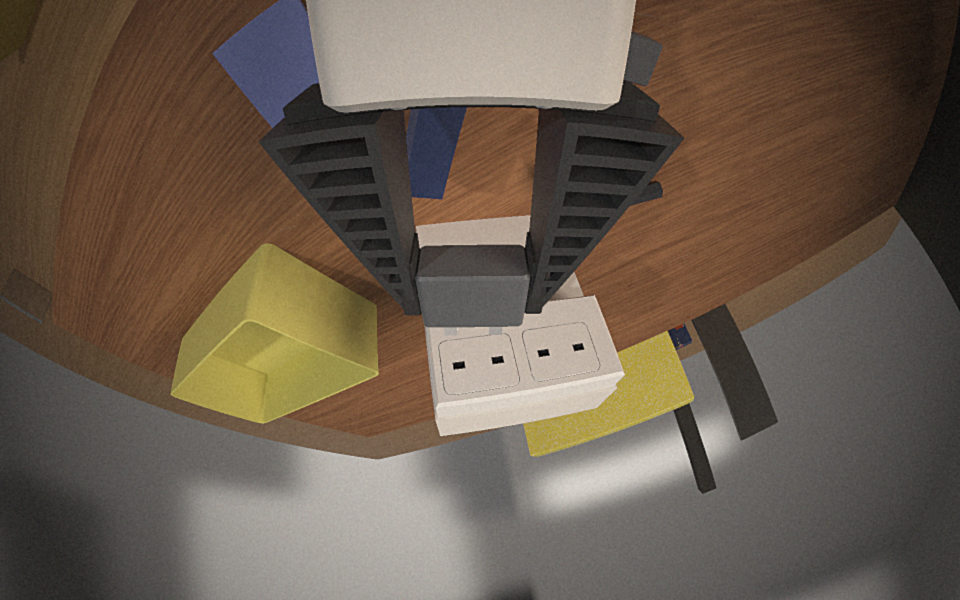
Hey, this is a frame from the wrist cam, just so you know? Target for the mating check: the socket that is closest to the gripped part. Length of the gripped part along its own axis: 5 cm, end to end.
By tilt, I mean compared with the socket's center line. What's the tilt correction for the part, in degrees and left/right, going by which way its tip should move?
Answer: 2° left
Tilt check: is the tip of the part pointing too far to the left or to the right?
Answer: right
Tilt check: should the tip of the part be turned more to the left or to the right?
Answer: left
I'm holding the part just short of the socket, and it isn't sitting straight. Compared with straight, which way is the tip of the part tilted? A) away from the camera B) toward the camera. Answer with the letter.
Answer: B
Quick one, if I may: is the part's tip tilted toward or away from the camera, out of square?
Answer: Toward
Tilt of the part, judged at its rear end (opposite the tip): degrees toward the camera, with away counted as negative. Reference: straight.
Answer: -6°
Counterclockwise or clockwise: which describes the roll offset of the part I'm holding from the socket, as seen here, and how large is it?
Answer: Clockwise, 9°.
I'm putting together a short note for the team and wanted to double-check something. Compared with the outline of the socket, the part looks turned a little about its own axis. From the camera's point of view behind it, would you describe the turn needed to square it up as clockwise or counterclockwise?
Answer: Counterclockwise
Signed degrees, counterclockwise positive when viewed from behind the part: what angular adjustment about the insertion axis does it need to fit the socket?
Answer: +9
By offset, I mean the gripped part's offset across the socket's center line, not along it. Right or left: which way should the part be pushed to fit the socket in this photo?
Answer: It should be pushed to the right.
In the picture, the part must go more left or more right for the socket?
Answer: More right
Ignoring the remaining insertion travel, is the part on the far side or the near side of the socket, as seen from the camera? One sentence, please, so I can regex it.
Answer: It is on the far side.
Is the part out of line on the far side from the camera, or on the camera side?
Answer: On the far side from the camera, 4.2 mm.
